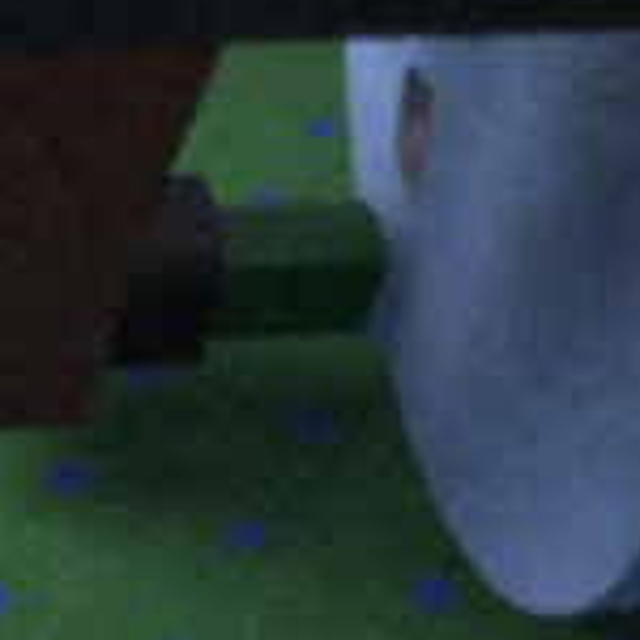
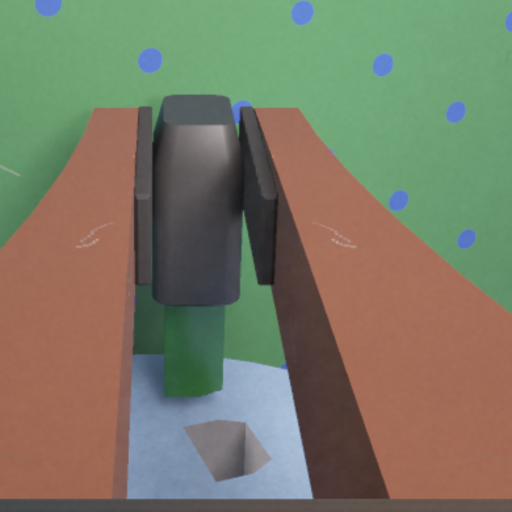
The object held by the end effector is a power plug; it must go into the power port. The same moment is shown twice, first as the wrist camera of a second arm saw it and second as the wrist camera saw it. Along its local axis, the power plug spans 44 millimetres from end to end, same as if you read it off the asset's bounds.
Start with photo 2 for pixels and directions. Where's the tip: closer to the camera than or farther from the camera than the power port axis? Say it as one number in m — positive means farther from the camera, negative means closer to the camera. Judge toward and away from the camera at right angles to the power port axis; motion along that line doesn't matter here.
+0.0141
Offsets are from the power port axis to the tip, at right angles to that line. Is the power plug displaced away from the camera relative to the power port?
Yes
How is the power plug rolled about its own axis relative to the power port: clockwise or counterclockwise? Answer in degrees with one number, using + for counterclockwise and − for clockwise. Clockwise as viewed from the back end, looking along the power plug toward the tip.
-19
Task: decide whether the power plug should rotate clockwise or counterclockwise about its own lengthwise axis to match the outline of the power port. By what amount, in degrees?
counterclockwise, 19 degrees
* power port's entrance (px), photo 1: (412, 130)
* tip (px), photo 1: (369, 260)
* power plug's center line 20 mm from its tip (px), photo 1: (173, 270)
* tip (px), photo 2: (192, 374)
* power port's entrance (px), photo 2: (228, 446)
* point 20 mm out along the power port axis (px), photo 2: (232, 325)
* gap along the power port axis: 0.0026 m
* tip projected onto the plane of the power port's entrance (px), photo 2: (192, 388)
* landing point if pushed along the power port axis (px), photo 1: (394, 259)
